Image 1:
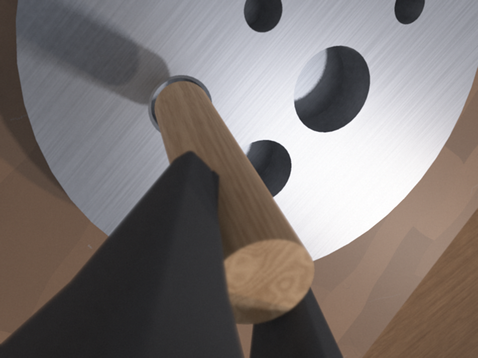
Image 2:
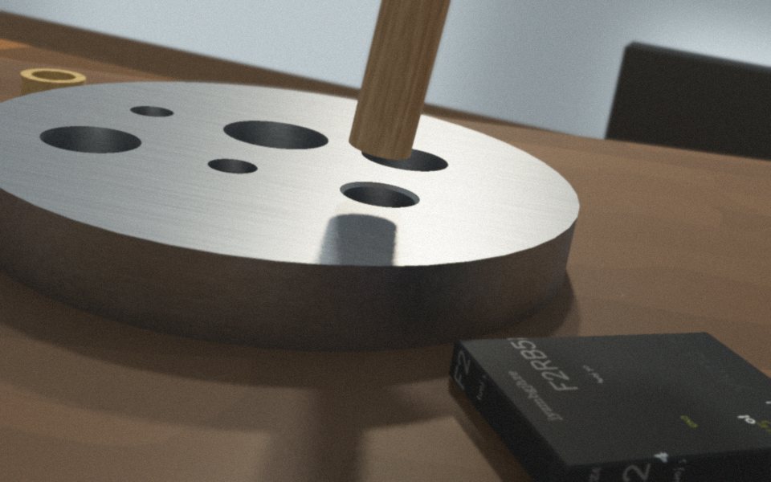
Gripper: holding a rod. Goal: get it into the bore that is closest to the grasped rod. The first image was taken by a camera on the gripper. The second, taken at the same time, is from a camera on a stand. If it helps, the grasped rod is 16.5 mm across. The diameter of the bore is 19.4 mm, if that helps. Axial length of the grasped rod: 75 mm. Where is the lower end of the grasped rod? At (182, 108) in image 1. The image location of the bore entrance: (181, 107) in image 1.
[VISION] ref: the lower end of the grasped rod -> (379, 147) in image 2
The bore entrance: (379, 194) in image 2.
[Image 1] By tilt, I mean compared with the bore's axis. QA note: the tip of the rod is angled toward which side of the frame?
Right
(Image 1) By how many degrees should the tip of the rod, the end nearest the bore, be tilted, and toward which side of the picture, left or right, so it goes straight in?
5° to the left
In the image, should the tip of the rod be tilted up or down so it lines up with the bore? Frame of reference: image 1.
down
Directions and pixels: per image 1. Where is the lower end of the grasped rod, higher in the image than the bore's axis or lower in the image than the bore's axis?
higher
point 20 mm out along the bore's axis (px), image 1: (196, 126)
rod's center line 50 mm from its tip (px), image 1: (222, 196)
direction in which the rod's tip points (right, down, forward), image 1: [-0.27, -0.49, 0.83]
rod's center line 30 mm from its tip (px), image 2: (407, 33)
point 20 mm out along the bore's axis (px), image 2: (390, 121)
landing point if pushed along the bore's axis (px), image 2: (372, 198)
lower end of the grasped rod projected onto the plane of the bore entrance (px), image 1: (172, 96)
